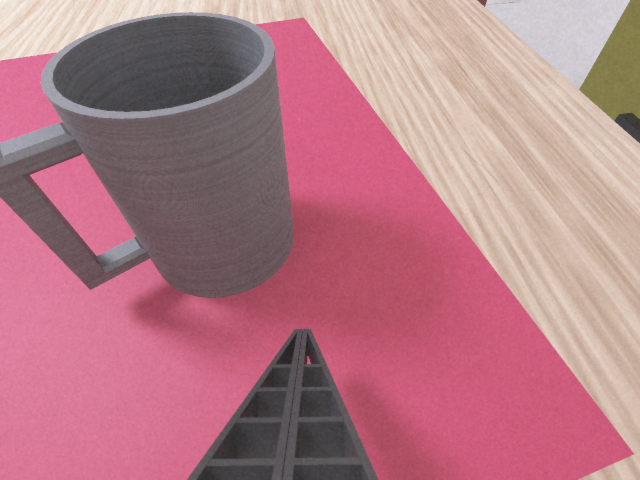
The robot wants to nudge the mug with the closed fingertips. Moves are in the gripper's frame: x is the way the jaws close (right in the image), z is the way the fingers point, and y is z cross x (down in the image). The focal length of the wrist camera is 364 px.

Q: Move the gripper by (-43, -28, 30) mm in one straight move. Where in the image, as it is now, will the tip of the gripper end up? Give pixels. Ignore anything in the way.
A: (210, 257)

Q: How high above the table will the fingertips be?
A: 24 mm

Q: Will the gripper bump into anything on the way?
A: Yes.

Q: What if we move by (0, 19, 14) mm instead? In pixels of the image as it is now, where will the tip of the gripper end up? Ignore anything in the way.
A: (305, 368)
